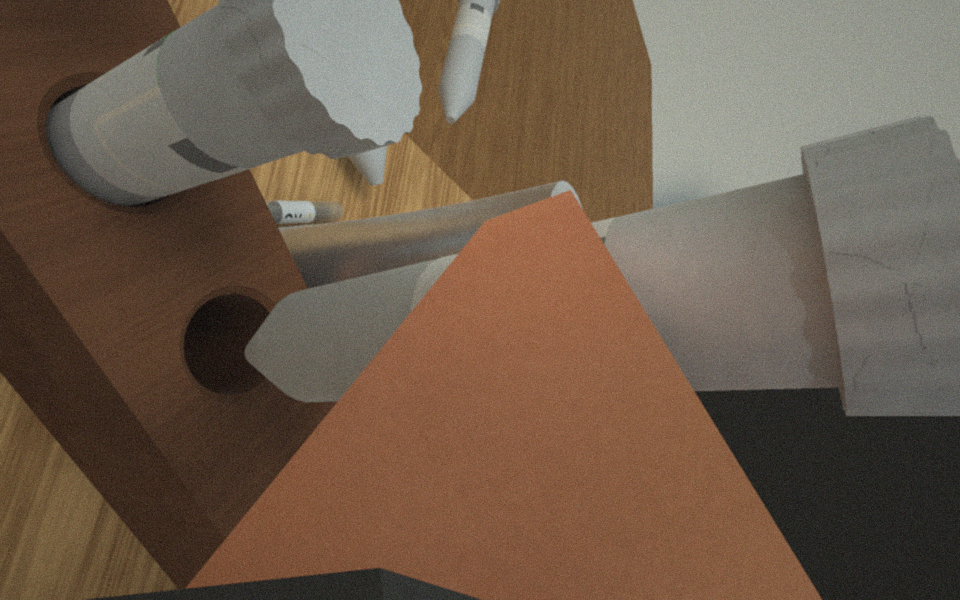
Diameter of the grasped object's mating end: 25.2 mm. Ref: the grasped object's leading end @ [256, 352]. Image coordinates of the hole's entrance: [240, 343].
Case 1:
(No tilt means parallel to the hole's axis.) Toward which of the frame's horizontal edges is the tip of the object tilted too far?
Toward the bottom edge
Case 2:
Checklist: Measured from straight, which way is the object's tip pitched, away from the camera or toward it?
The tip is pitched 4° away from the camera.
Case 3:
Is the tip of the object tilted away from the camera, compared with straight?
Yes
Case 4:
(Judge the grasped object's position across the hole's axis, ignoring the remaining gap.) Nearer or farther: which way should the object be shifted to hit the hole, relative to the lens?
Farther
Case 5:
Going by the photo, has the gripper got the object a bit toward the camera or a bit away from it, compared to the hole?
A bit toward the camera, 3 mm.
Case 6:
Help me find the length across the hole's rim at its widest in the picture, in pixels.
103 px
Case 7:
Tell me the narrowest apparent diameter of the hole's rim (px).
94 px
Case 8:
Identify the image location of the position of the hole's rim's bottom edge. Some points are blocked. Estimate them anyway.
[239, 394]
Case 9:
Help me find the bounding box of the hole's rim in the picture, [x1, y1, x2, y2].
[188, 293, 283, 395]
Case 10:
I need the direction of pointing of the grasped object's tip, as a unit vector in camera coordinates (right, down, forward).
[-0.83, 0.14, 0.55]
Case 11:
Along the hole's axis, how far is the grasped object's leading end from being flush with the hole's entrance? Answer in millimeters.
11 mm
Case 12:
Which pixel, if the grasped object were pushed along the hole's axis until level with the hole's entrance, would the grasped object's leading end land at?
[230, 353]
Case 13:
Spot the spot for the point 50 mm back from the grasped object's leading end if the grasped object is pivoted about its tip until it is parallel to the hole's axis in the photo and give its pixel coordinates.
[416, 348]
